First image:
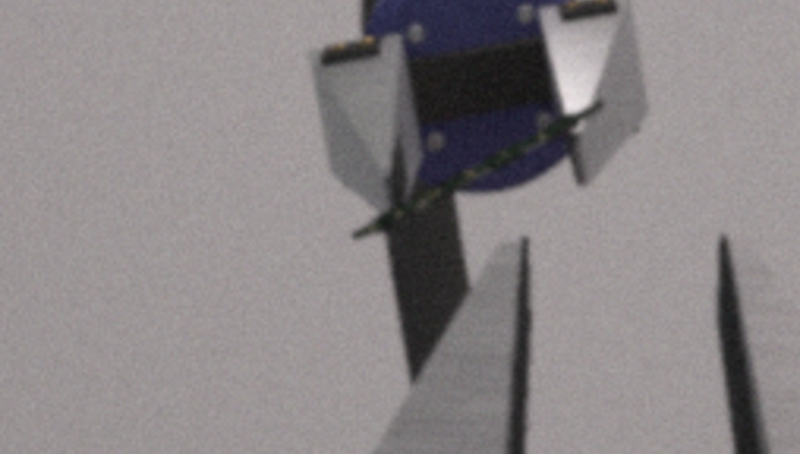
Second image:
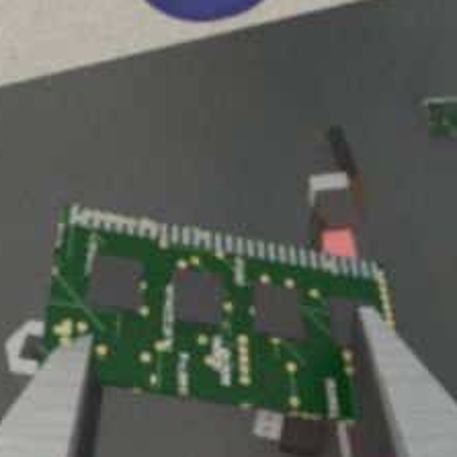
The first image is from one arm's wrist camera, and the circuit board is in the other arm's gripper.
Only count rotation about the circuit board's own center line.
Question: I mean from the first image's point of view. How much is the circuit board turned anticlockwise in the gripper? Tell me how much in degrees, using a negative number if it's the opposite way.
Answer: +17
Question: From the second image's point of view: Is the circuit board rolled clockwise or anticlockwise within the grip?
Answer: Clockwise
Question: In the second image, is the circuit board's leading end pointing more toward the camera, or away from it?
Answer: Away
